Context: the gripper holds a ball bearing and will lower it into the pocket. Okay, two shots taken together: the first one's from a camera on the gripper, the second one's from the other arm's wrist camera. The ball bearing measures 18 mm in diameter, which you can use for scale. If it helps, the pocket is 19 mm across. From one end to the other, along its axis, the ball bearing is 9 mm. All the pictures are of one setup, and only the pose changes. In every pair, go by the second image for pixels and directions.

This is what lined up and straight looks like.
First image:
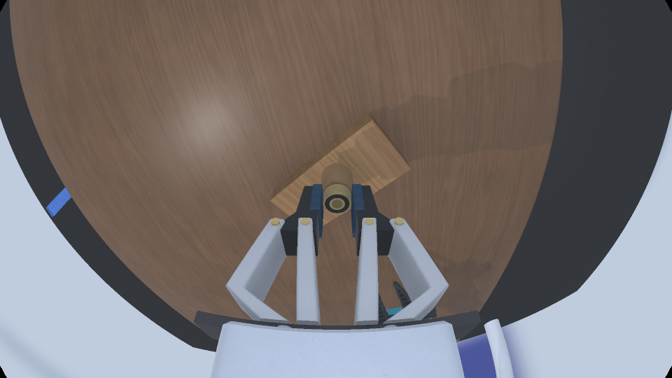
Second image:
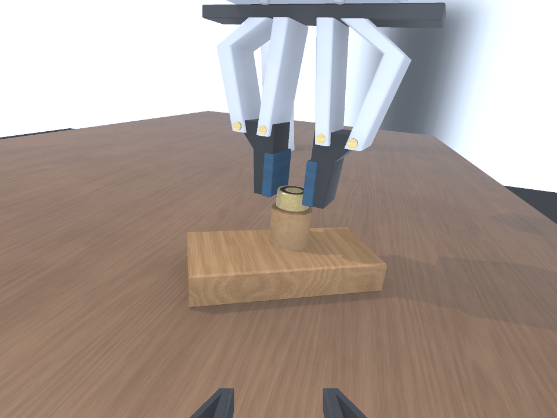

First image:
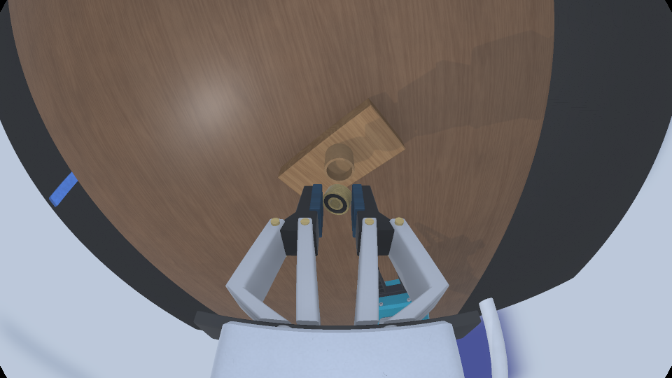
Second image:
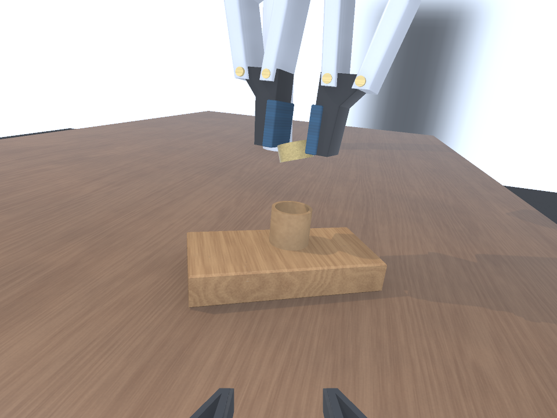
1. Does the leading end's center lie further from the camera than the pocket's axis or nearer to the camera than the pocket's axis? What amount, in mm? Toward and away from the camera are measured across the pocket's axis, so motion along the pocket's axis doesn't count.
0.2 mm nearer
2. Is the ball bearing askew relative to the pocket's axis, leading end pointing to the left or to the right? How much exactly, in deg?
15.4° right
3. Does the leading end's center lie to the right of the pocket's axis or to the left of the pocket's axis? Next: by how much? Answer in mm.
0.1 mm left
